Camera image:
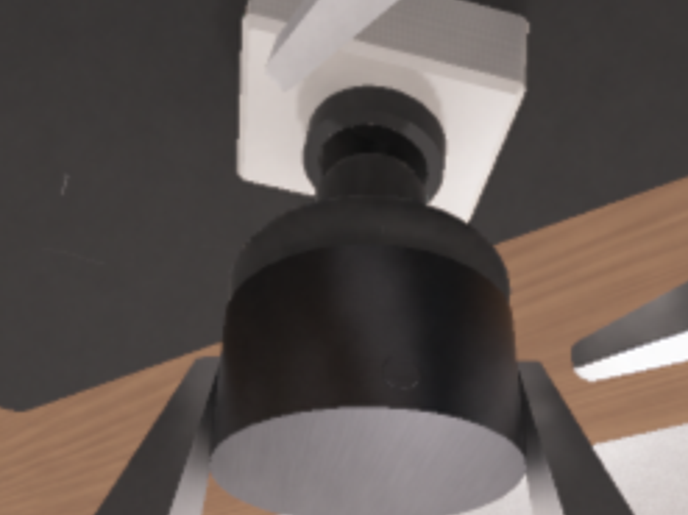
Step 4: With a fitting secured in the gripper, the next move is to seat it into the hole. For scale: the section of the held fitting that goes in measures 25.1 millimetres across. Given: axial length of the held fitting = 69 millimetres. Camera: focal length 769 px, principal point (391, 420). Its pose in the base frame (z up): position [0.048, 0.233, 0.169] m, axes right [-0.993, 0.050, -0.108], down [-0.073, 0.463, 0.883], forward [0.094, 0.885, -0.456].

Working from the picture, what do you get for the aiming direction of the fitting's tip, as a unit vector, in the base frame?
[0.11, -0.04, -0.99]

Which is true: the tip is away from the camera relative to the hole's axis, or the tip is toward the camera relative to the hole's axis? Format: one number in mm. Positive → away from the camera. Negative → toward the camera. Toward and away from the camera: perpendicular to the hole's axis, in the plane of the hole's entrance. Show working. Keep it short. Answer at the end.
Tip at (370, 188), hole at (373, 168)
Gap along the axis ≈ 12.5 mm
Pushed straight in, it lands at (377, 148)
Its miss has a component of 21.2 px toward the camera
Scale that way ≈ 3.19 px/mm
Offset = 21.2 / 3.19 = 6.6 mm
=> -6.6

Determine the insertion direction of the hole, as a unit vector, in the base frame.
[0.00, 0.00, -1.00]

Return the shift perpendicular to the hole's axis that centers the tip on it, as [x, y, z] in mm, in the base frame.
[1.5, 6.5, 0.0]

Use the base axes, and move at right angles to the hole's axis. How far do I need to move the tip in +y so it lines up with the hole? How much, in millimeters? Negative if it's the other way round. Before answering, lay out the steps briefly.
Move right ≈ -0.2 mm, along [-0.98, 0.19, 0.00]
Move away from the camera ≈ 6.7 mm, along [0.19, 0.98, 0.00]
y: -0.2 × 0.19 + 6.7 × 0.98 = 6.5 mm
=> 6.5

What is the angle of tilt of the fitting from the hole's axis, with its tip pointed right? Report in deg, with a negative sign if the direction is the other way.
-7

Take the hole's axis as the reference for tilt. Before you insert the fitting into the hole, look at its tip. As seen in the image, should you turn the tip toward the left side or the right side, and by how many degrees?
The right side, 7 degrees

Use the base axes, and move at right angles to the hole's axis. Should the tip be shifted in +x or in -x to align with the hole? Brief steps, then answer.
Move right ≈ -0.2 mm, along [-0.98, 0.19, 0.00]
Move away from the camera ≈ 6.7 mm, along [0.19, 0.98, 0.00]
x: -0.2 × -0.98 + 6.7 × 0.19 = 1.5 mm
=> +x
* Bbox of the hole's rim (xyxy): [319, 126, 426, 206]
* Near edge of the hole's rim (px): (379, 127)
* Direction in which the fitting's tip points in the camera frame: [-0.01, -0.90, 0.43]
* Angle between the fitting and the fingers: 24 degrees
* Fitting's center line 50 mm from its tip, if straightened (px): (339, 379)
